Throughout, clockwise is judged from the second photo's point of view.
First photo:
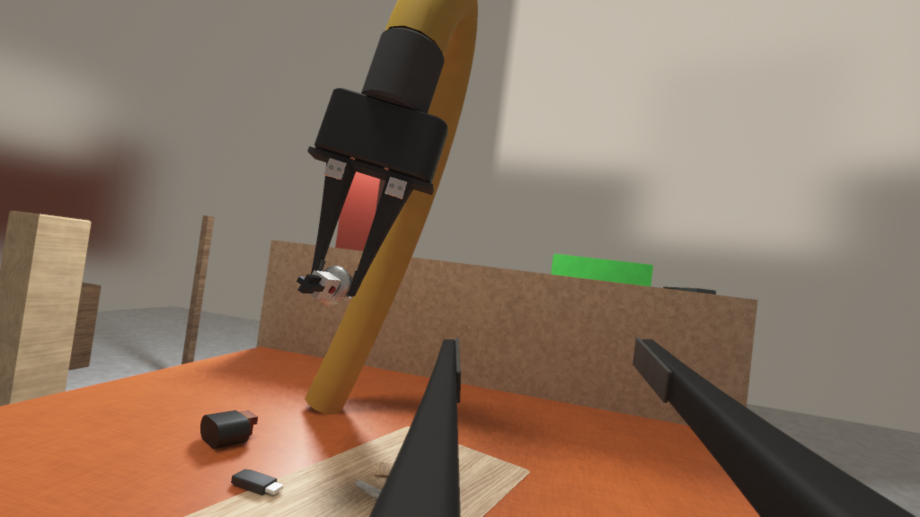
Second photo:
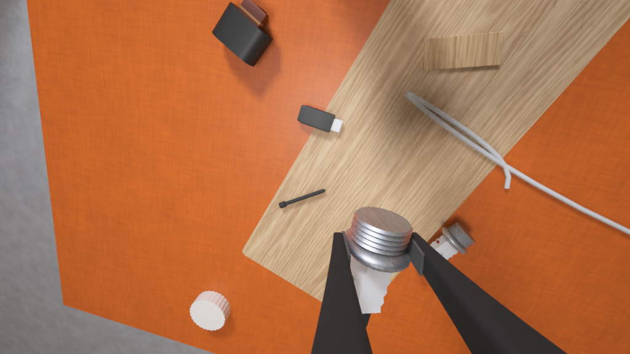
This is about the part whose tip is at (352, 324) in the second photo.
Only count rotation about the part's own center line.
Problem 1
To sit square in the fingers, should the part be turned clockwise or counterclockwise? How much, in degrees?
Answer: Clockwise, 14°
